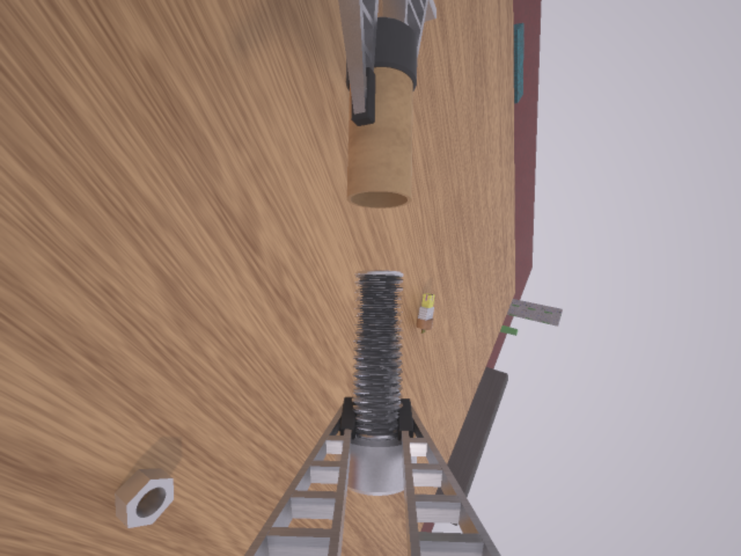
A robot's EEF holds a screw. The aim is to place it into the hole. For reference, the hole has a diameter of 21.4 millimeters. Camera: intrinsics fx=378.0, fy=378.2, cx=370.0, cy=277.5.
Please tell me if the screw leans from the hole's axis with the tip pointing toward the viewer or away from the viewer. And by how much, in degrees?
0.0 degrees

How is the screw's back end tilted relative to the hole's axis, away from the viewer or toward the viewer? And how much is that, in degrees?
0.0 degrees

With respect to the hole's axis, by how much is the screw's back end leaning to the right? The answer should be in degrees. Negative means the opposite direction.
0.0

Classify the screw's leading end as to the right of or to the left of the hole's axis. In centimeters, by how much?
Right, 0.1 cm

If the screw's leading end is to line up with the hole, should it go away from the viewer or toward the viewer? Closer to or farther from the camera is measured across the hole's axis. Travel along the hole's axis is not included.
Toward

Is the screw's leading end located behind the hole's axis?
Yes

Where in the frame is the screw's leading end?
(379, 272)

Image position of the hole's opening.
(379, 200)

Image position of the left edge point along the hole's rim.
(350, 199)

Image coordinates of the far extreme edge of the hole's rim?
(379, 207)

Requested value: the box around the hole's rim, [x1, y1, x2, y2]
[350, 191, 407, 207]

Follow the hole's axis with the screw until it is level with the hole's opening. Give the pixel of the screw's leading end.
(380, 207)

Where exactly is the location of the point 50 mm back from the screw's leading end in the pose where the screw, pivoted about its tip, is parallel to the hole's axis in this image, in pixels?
(377, 401)
